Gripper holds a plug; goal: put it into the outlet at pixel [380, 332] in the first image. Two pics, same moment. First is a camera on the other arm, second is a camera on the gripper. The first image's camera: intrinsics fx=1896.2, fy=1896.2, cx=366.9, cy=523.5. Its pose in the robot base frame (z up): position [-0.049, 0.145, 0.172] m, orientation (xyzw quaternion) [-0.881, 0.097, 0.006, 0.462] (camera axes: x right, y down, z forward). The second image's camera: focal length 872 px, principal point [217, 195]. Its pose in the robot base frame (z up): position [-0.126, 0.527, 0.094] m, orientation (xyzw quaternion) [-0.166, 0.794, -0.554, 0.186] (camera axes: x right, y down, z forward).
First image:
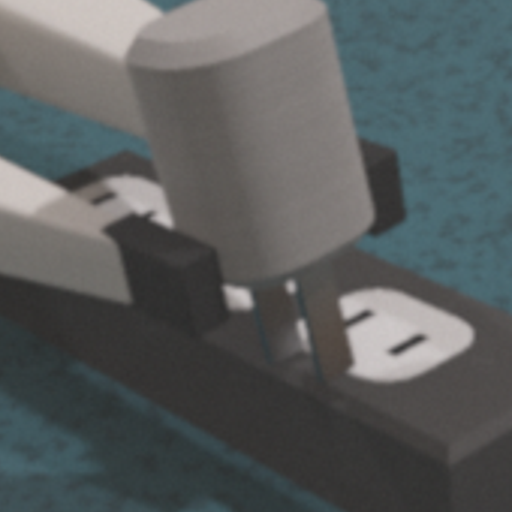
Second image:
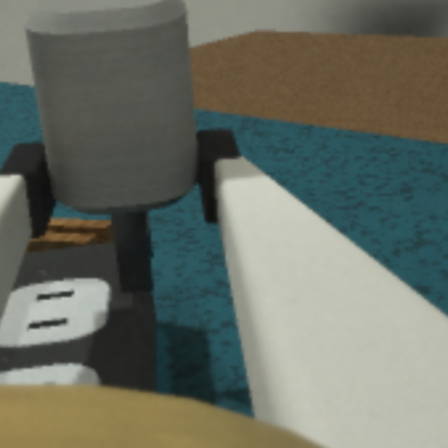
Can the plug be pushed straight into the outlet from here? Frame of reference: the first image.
No. Swing the plug's rear end 6 deg right and 5 deg to the near side, pivoting on its tip. Move the plug 11.3 mm right and 13.8 mm to the far side. Then guide it straight in.

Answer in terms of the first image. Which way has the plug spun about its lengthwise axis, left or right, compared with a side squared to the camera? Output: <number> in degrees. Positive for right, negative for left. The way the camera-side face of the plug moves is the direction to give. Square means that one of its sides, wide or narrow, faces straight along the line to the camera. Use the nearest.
33
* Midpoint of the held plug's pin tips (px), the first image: [311, 366]
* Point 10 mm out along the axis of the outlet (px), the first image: [374, 276]
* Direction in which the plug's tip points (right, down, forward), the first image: [0.22, 0.84, 0.50]
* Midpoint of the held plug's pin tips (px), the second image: [138, 274]
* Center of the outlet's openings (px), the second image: [51, 309]
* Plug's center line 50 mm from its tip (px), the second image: [108, 29]
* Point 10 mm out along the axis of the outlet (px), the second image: [42, 262]
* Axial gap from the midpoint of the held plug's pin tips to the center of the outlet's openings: 3.3 mm
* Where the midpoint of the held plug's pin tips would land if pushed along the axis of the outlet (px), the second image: [140, 289]
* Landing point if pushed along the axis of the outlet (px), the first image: [314, 384]
